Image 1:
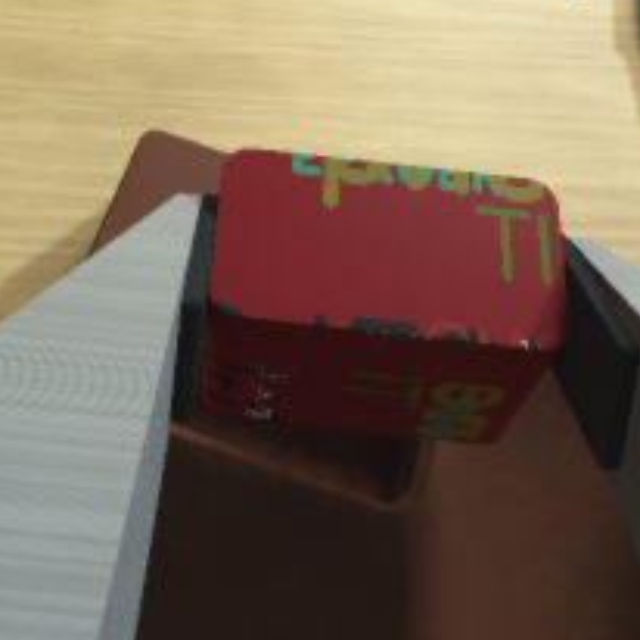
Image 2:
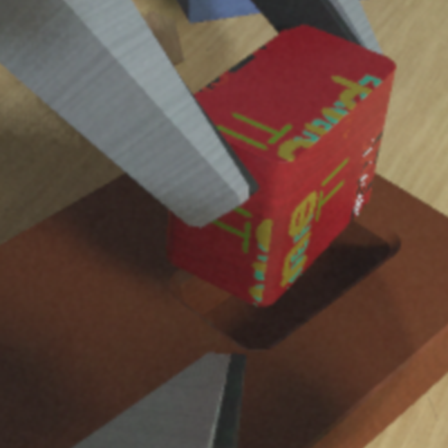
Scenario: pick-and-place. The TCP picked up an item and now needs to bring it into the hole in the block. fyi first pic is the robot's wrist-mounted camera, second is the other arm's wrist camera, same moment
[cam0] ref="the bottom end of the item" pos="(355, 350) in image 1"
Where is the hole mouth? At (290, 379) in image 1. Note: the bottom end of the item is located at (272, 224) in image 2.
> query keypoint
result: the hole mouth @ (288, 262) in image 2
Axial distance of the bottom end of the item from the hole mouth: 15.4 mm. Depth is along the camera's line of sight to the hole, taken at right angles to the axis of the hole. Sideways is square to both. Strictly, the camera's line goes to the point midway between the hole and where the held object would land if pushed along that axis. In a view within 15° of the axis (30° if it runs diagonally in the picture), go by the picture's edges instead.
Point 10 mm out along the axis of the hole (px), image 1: (302, 354)
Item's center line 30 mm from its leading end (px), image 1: (388, 248)
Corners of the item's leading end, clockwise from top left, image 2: (158, 257), (278, 151), (375, 195), (265, 312)
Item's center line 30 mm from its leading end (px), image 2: (291, 91)
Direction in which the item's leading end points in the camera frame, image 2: [-0.12, 0.79, 0.61]
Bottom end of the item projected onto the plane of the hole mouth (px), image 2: (269, 281)
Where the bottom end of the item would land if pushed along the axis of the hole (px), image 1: (334, 387)
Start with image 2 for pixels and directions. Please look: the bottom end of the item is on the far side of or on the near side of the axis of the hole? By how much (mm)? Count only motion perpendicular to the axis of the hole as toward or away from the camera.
Near side, 6 mm
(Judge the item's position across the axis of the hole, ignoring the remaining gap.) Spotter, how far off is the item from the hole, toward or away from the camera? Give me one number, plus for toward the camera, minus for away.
+6 mm
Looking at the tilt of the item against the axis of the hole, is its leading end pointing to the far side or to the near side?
Near side
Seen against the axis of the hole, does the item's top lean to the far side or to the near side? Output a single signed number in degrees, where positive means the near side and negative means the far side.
-3.0
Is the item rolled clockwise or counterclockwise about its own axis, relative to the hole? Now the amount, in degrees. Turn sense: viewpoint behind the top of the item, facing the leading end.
Counterclockwise, 12.3°
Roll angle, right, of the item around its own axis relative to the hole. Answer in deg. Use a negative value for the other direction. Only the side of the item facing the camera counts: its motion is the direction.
12.3
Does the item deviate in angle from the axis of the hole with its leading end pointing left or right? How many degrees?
Left, 3.5°
